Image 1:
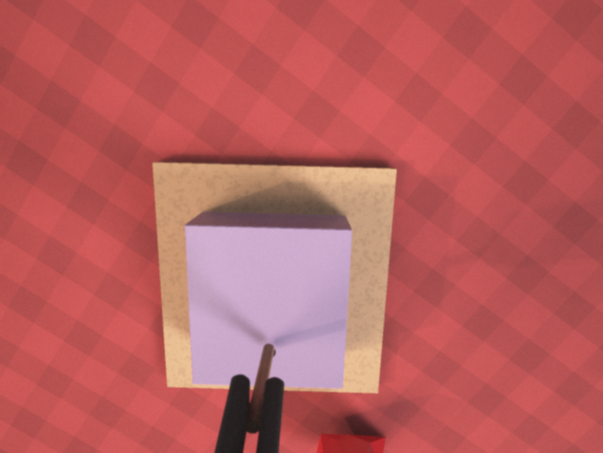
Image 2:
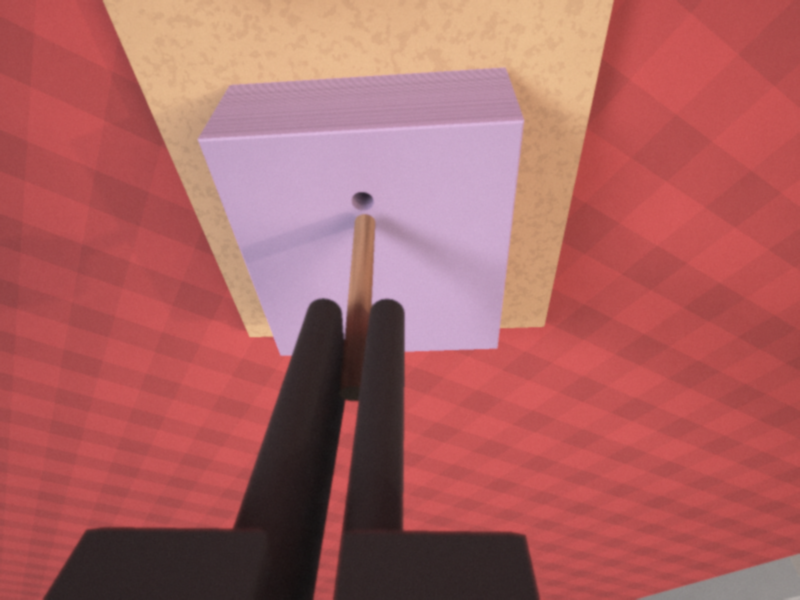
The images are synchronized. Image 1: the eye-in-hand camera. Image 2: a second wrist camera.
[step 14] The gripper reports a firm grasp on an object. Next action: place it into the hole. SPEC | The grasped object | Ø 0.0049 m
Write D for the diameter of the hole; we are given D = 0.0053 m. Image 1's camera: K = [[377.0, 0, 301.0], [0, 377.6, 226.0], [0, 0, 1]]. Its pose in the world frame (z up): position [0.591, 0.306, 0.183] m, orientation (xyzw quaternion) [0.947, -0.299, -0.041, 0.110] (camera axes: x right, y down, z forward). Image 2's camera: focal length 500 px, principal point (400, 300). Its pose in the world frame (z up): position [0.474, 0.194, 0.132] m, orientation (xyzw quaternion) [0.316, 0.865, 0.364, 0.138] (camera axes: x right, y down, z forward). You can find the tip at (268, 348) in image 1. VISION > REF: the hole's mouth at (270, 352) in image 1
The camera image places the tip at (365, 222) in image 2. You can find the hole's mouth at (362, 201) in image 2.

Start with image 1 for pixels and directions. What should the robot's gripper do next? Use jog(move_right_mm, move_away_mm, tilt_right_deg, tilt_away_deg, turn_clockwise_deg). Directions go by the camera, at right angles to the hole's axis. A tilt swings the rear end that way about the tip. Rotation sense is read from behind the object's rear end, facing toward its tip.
jog(0.9, 3.7, 1, 1, 0)
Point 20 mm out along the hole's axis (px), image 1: (265, 381)
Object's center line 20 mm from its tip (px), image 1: (262, 376)
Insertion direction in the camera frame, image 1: [0.01, -0.23, 0.97]
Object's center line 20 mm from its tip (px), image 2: (361, 283)
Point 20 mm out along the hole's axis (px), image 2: (356, 258)
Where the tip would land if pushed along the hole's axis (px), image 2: (365, 214)
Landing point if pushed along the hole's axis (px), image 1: (269, 344)
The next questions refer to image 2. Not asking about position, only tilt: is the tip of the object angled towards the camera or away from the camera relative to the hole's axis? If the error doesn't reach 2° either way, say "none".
none
